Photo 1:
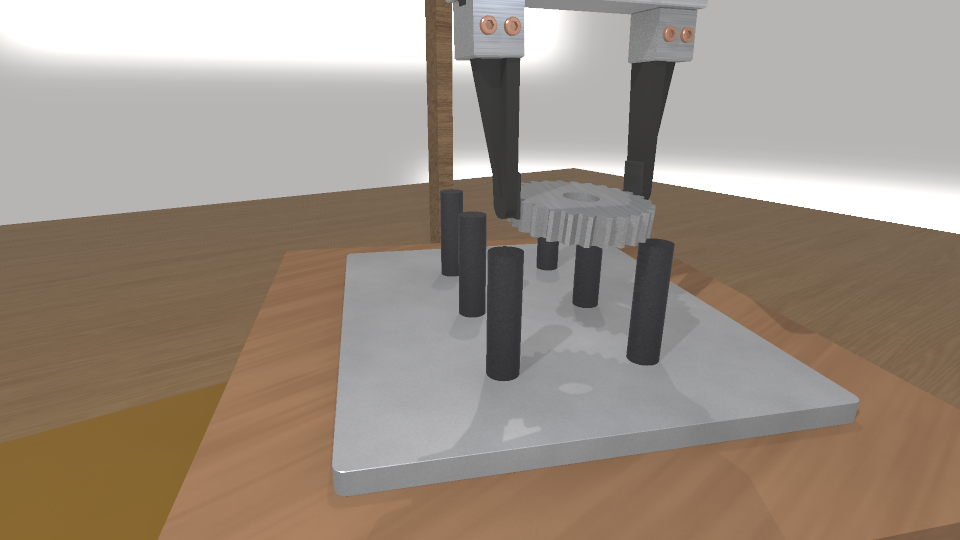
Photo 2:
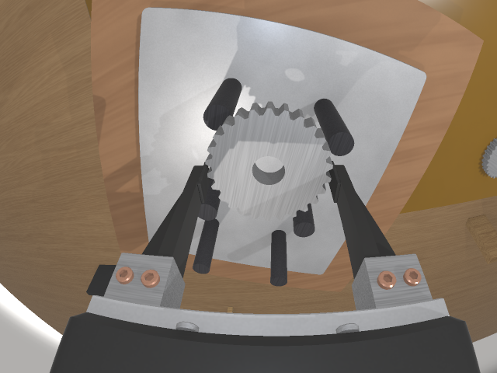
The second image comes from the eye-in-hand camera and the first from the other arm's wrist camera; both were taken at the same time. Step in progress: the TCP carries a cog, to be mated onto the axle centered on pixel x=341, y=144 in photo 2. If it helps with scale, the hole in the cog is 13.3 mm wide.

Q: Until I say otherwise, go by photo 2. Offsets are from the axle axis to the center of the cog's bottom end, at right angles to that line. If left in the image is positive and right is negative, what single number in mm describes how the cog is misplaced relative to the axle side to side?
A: +32.7 mm
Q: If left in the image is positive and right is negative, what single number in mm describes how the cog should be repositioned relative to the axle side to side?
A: -32.7 mm
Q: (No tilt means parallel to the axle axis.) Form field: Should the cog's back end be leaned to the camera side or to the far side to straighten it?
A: The back end should be leaned 5° to the far side.
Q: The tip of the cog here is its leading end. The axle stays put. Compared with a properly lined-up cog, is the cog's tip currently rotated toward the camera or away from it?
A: The tip is rotated 5° away from the camera.
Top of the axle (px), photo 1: x=505, y=251
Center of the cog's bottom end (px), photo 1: x=577, y=224
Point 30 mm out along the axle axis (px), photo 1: x=508, y=161
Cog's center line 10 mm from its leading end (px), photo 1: x=581, y=197
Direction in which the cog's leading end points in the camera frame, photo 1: [-0.07, 0.92, 0.38]
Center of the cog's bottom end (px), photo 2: x=269, y=159
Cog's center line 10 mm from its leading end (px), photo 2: x=268, y=170
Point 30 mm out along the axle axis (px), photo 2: x=358, y=184
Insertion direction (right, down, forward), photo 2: [0.07, -0.60, 0.79]
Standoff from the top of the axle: 4.9 mm
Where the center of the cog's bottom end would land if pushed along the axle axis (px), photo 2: x=269, y=153
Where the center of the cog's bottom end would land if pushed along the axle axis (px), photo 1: x=576, y=237
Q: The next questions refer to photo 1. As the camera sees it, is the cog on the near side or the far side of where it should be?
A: the far side
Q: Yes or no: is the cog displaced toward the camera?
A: No
